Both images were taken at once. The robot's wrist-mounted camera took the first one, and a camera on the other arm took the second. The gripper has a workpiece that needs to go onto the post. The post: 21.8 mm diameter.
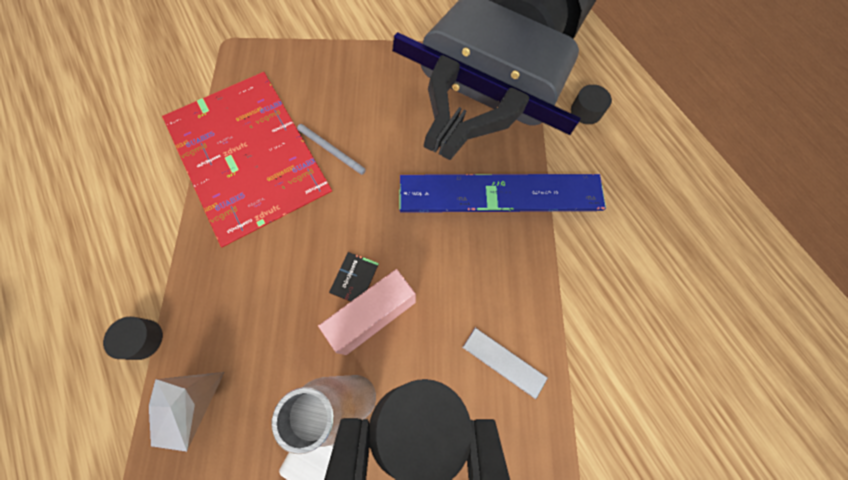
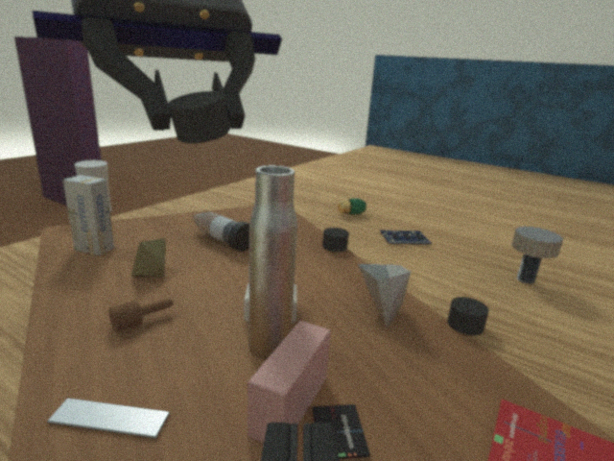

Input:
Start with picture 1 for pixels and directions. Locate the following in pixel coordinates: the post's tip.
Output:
(302, 420)

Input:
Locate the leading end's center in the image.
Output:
(411, 430)

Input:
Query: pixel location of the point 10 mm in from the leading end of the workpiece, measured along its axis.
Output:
(419, 431)

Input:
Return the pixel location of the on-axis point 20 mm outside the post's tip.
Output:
(283, 428)

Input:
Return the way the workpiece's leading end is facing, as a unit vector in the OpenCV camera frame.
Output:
[-0.26, 0.42, 0.87]

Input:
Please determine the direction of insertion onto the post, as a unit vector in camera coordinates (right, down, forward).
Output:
[-0.01, 0.32, 0.95]

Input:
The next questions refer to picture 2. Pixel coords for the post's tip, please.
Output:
(275, 170)

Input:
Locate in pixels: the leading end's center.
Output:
(204, 133)

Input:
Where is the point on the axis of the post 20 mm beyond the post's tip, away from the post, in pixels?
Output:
(276, 133)

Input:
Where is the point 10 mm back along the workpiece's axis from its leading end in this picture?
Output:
(199, 113)

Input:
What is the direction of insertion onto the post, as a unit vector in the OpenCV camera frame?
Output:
[-0.06, 0.93, 0.37]

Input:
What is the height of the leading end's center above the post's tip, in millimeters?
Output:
21

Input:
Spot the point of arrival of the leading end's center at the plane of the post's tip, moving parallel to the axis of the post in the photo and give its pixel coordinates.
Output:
(205, 174)

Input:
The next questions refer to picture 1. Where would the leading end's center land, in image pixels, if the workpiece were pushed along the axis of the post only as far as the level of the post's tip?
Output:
(412, 422)

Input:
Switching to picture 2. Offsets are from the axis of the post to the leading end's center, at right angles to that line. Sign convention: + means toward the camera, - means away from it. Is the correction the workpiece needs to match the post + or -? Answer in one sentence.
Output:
The correction is -.

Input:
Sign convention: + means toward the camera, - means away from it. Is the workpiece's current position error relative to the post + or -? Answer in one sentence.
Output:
The error is +.

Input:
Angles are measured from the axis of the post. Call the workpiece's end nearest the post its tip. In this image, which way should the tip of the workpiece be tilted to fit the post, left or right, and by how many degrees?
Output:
Left, 11 degrees

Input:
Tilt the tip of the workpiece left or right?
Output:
Left

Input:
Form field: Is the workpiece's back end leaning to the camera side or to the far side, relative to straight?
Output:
The back end leans 11° to the camera side.

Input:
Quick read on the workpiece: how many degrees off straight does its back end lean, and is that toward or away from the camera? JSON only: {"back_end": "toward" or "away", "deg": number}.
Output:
{"back_end": "toward", "deg": 11}

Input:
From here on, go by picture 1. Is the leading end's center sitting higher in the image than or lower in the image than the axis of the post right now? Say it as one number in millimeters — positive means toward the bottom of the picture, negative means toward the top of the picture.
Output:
+1

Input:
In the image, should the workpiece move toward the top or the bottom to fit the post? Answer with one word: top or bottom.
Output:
top

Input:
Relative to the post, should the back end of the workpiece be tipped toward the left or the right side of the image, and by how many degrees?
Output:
Toward the left side, 14 degrees

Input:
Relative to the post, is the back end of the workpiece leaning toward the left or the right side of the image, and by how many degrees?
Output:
Toward the right side, 14 degrees

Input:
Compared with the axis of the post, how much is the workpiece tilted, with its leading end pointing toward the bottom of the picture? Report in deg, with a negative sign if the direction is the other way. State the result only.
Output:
+7
